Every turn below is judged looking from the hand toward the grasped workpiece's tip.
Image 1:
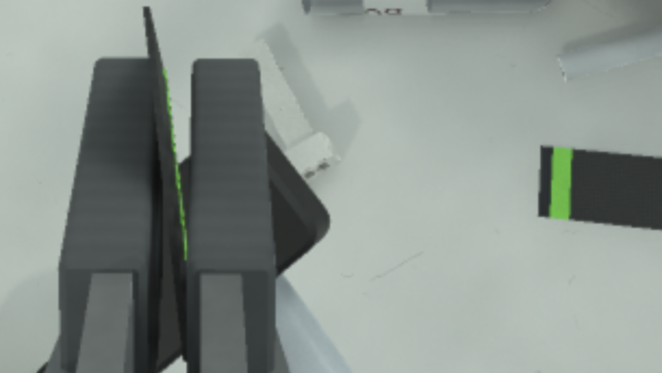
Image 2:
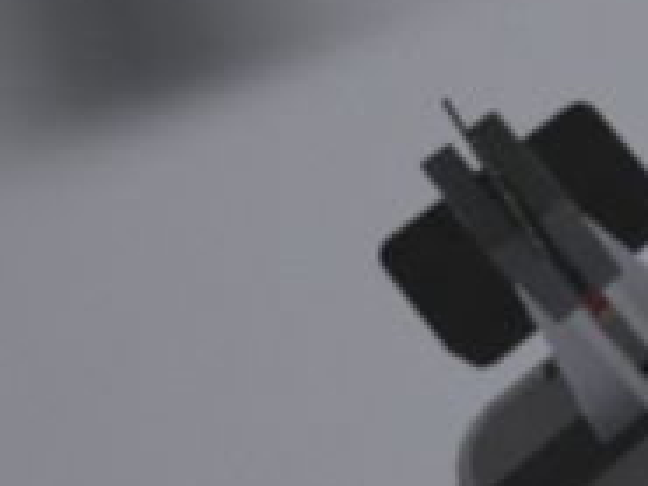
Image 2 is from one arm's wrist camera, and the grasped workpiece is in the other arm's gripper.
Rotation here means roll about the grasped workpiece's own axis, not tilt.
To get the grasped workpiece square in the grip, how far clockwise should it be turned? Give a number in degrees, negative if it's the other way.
+7

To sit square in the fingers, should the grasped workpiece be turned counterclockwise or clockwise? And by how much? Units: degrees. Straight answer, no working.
clockwise, 7°
